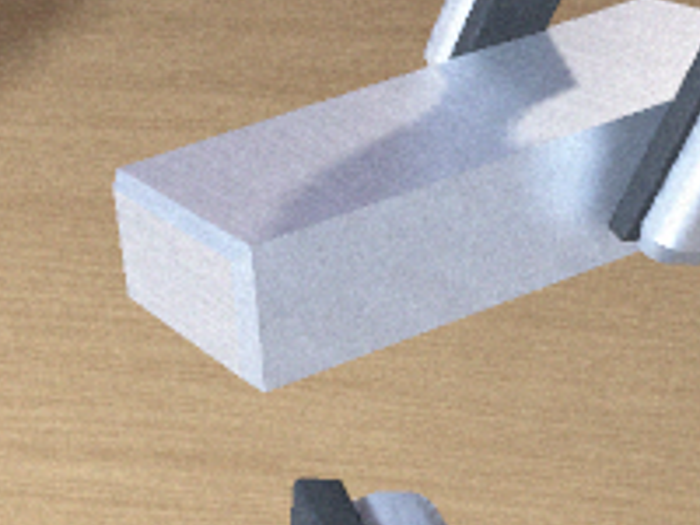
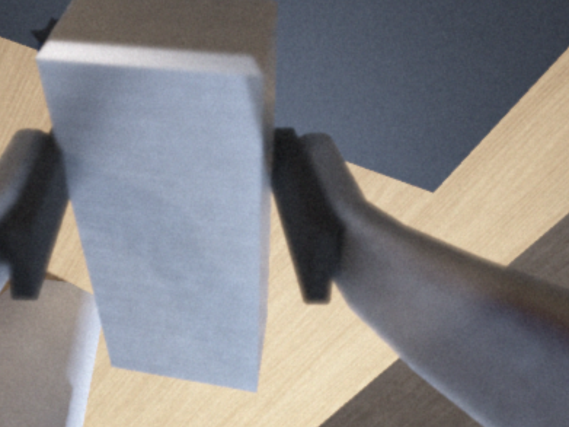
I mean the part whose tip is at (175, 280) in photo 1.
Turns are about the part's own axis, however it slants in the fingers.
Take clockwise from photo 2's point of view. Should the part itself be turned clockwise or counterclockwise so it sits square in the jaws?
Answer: counterclockwise

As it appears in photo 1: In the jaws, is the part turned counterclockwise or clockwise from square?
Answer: counterclockwise
